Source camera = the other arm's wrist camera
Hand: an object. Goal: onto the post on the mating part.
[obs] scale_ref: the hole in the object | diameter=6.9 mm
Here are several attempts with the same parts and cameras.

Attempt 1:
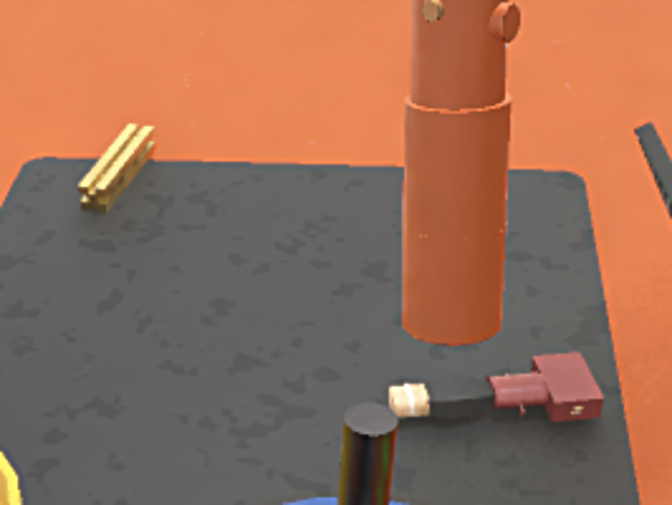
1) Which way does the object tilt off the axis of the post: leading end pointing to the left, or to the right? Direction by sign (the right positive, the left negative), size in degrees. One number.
5.0
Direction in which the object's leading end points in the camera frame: [0.06, 0.90, 0.43]

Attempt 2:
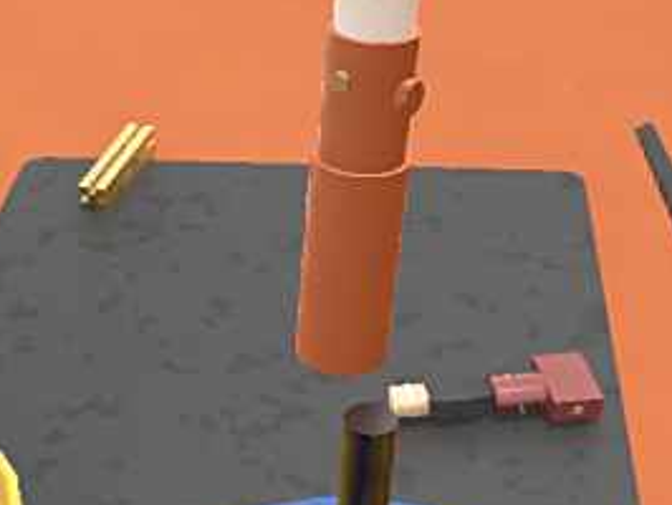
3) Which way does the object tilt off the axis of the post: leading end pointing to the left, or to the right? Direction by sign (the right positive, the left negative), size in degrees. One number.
-1.5
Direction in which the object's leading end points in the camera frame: [-0.02, 0.82, 0.57]
